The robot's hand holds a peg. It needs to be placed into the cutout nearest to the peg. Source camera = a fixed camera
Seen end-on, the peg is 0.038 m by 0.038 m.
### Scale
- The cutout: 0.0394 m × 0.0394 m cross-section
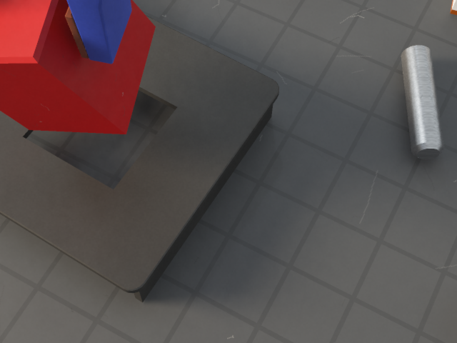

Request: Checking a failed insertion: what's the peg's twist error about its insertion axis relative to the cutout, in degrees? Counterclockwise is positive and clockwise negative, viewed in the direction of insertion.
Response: 18°
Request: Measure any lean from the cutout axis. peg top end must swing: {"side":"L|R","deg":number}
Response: {"side":"R","deg":23}
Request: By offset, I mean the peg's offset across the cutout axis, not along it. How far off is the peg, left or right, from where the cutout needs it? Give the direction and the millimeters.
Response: 1.3 mm right
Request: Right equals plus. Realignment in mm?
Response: -1.3 mm
